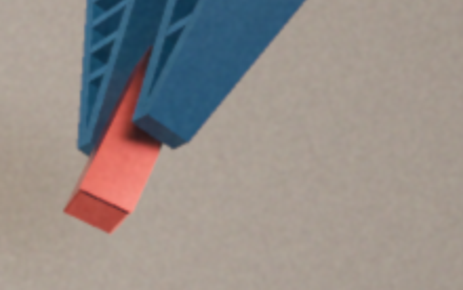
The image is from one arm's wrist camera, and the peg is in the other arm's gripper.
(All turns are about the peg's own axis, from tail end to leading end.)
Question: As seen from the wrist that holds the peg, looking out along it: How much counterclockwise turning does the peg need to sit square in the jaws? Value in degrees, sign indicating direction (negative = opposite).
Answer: 19
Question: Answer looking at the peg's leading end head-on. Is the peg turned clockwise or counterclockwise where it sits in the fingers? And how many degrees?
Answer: counterclockwise, 19°
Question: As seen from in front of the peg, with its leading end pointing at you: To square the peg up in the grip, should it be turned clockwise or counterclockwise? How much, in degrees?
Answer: clockwise, 19°
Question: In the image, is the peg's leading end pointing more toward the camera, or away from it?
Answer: toward
